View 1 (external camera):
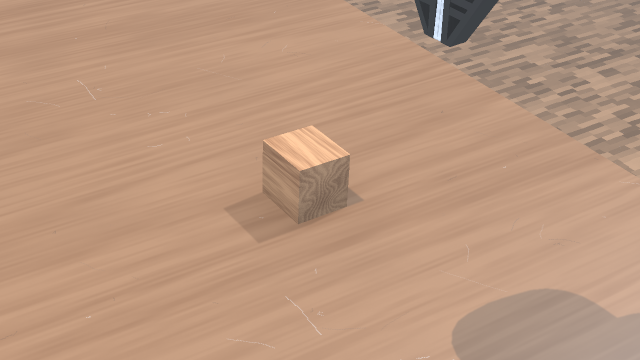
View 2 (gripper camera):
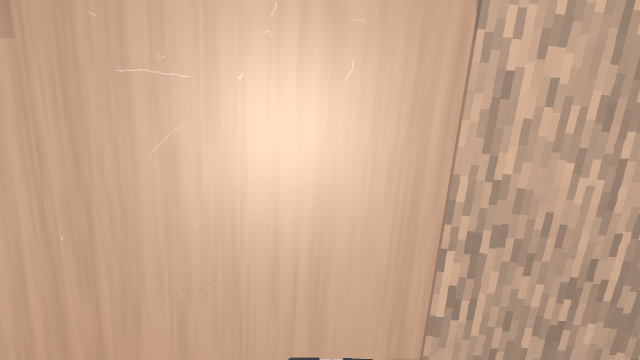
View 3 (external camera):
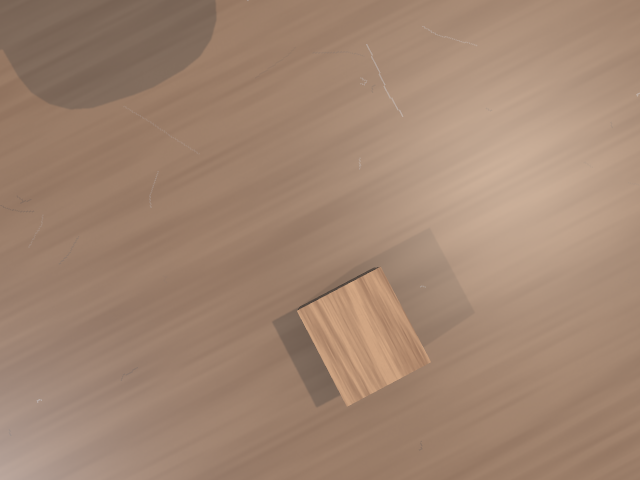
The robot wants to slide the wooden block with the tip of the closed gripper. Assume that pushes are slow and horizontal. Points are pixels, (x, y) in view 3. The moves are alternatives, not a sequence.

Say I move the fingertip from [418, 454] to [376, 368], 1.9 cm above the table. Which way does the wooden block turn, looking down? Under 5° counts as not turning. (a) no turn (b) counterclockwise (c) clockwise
a

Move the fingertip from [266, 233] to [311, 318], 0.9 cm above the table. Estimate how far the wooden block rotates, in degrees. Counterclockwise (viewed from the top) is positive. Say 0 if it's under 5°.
38

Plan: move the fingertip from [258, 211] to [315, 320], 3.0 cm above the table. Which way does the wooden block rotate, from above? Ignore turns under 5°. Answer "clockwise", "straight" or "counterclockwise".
counterclockwise

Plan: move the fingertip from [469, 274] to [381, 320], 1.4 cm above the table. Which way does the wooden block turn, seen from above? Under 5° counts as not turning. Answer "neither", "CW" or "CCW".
neither

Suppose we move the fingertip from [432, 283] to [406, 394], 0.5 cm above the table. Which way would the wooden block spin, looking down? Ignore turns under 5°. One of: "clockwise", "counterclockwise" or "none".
clockwise
